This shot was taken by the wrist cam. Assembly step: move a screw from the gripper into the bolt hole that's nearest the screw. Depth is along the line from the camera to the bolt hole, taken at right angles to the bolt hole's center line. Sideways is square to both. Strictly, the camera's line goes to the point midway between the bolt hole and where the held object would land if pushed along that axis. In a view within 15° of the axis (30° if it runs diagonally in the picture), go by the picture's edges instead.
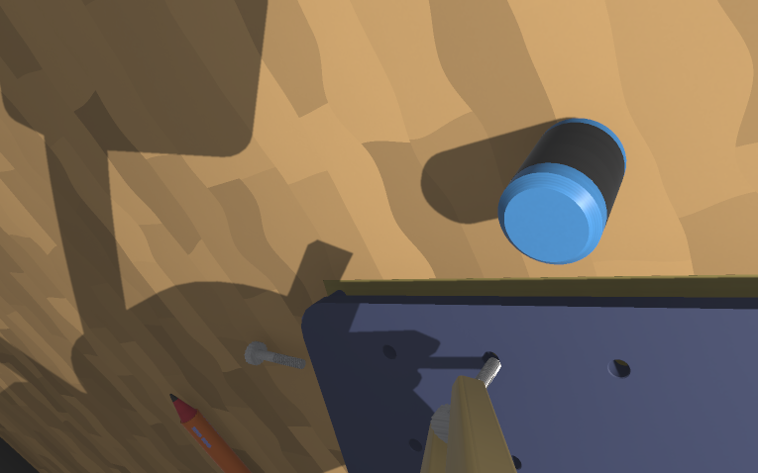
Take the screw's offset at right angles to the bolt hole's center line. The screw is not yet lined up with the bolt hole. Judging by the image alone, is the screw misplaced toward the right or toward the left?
Toward the right
